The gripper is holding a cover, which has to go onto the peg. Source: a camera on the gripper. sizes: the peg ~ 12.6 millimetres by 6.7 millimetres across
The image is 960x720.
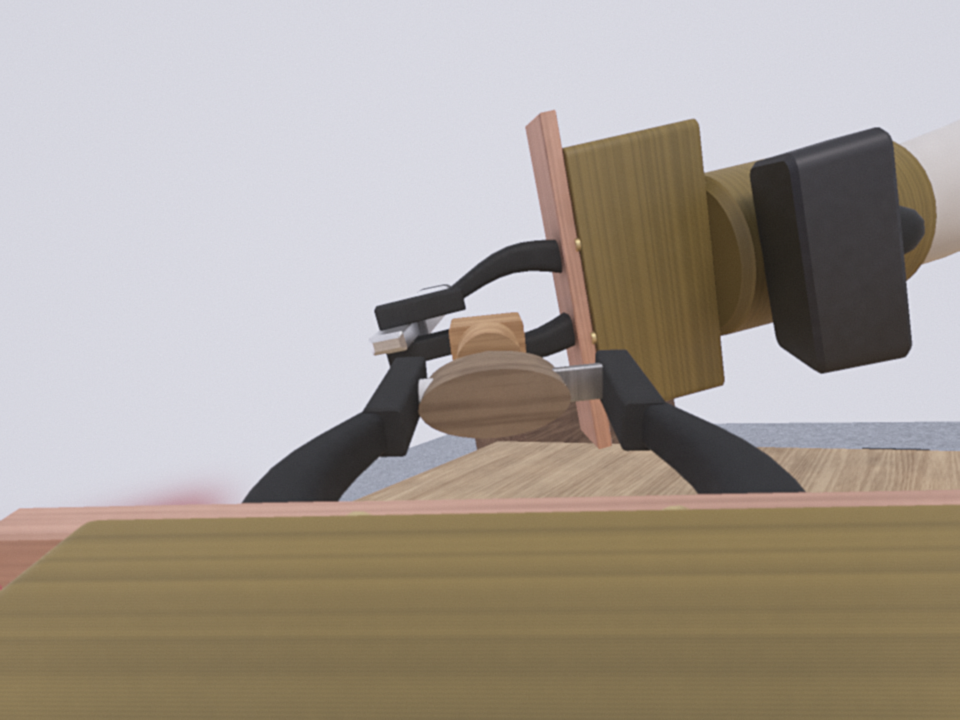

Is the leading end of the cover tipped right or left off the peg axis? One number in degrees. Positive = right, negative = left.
-7.1
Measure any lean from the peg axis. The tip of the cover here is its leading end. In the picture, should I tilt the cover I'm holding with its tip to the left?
No
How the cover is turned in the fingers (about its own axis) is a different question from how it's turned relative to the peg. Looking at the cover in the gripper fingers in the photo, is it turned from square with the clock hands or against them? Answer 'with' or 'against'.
against
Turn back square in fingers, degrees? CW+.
+2.9°
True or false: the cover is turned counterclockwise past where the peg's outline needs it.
False
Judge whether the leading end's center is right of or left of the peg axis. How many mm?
34.1 mm right
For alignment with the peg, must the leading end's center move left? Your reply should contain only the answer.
Yes
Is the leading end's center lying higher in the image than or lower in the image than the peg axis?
Higher
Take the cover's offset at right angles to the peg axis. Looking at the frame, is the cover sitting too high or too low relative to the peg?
Too high
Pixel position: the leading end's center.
(487, 339)
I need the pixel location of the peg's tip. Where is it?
(386, 345)
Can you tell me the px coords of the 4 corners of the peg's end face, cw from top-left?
(370, 341), (398, 336), (402, 348), (373, 353)
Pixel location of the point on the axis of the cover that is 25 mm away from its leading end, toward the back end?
(489, 361)
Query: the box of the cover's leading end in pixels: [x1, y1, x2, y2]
[450, 311, 523, 366]
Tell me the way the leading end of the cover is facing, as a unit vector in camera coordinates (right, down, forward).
[-0.01, -0.28, 0.96]
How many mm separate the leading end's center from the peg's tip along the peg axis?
1.5 mm
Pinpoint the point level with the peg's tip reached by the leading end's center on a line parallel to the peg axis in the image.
(487, 337)
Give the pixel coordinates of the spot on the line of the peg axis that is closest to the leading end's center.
(385, 346)
